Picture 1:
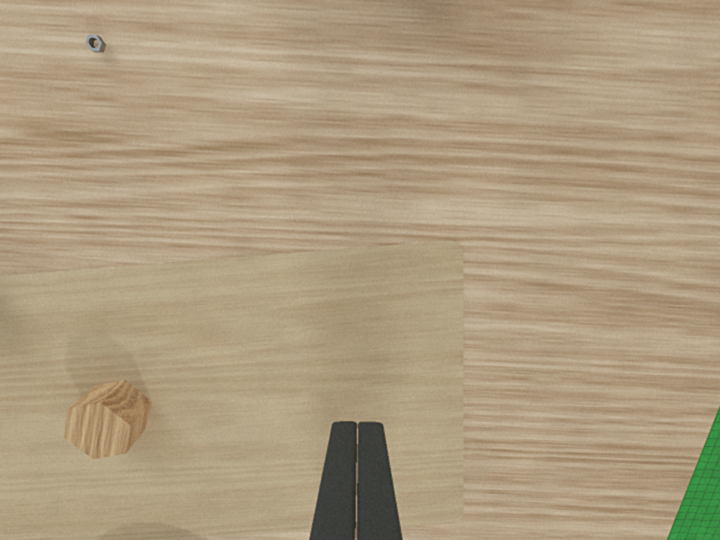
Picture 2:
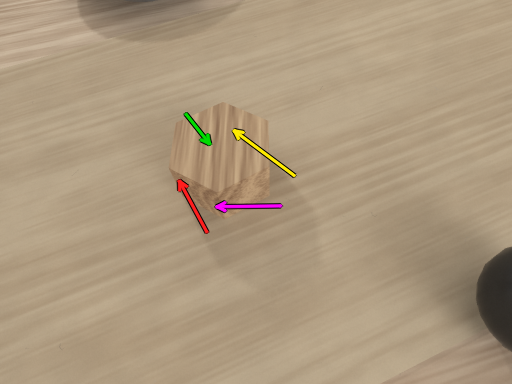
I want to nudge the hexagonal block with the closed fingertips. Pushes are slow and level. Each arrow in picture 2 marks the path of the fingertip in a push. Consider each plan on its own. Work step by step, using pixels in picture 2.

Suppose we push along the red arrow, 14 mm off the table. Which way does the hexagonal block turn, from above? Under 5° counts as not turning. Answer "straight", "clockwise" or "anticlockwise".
Center of mass: [223, 160]
Path: [206, 231] to [179, 181]
Looking along the push, its line passes 28 mm left of the center of mass.
Pushing on the left turns it clockwise.
Answer: clockwise

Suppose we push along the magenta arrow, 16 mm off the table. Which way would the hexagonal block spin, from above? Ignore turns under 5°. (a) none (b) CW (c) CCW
Center of mass: [223, 160]
Path: [280, 205] to [217, 206]
Looking along the push, its line passes 30 mm left of the center of mass.
Pushing on the left turns it clockwise.
Answer: b
